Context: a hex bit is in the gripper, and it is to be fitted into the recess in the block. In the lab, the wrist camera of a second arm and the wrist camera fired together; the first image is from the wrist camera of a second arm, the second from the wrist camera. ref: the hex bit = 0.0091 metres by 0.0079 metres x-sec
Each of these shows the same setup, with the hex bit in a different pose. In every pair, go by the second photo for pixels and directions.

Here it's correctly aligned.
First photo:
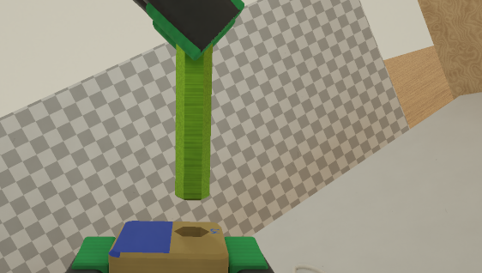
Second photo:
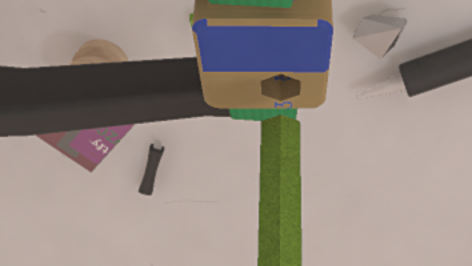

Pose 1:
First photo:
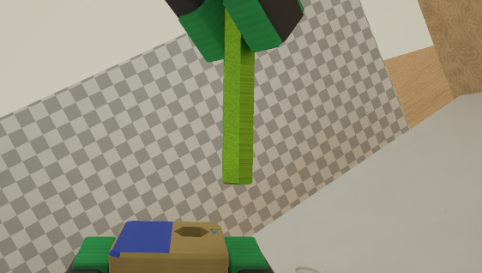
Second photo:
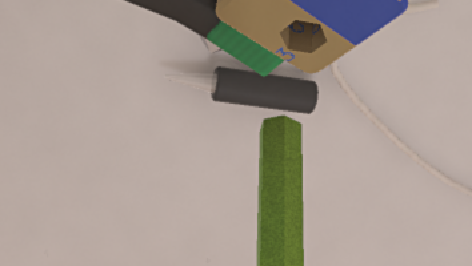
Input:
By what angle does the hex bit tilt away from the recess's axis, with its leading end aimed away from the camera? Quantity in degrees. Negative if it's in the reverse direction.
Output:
-3
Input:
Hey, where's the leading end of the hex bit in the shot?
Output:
(280, 125)
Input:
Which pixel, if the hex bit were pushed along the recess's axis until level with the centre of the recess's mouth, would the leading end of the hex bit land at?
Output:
(285, 79)

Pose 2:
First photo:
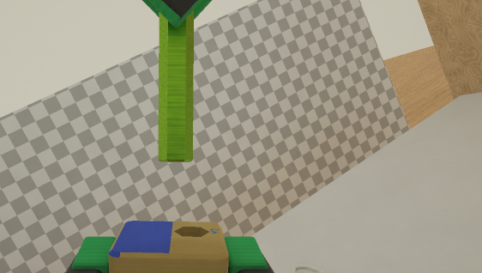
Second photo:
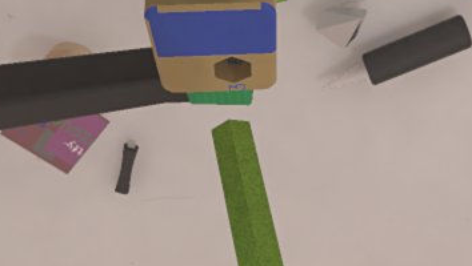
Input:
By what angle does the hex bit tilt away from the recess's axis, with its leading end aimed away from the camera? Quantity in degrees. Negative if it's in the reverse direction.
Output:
1
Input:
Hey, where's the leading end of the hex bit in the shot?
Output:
(231, 129)
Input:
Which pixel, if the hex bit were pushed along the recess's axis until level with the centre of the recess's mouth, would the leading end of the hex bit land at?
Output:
(230, 57)

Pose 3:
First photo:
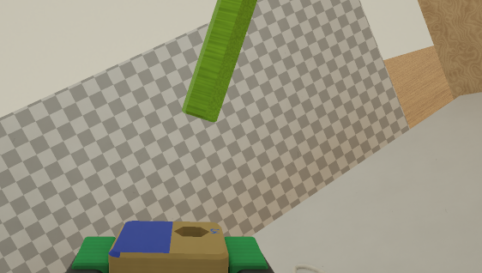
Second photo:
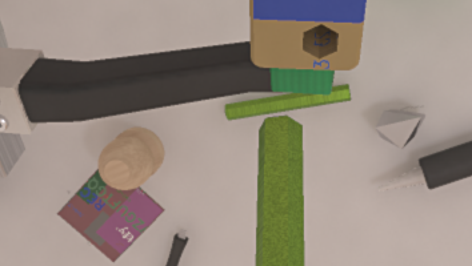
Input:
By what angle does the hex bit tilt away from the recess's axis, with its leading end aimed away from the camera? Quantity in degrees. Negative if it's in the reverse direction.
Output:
-18
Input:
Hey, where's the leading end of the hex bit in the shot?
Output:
(280, 125)
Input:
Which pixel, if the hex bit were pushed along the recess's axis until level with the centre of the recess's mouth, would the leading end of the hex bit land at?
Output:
(287, 44)

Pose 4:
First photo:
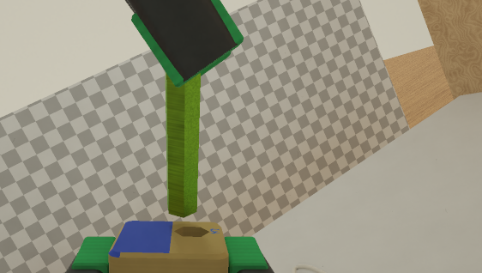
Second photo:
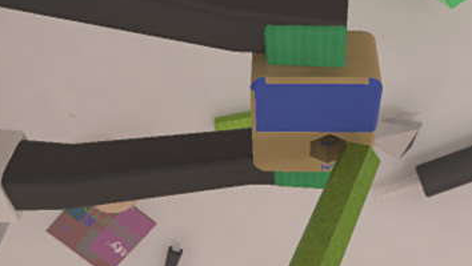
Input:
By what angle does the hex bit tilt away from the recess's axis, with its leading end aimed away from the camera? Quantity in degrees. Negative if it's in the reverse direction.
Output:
3
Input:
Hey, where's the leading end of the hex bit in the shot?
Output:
(360, 155)
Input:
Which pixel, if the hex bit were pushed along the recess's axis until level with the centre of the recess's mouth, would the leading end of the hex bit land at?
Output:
(359, 140)

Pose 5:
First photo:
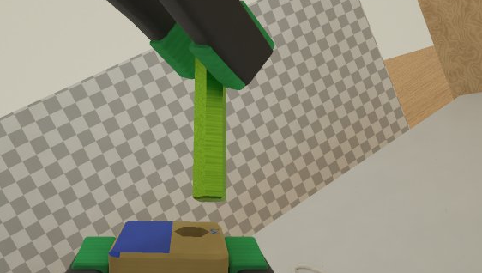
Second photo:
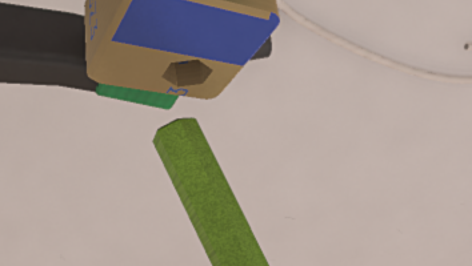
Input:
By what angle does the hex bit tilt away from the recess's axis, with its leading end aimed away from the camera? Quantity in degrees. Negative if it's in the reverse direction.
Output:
-10
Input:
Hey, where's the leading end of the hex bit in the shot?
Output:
(172, 127)
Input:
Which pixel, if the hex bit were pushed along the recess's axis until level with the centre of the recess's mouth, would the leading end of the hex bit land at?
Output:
(168, 84)
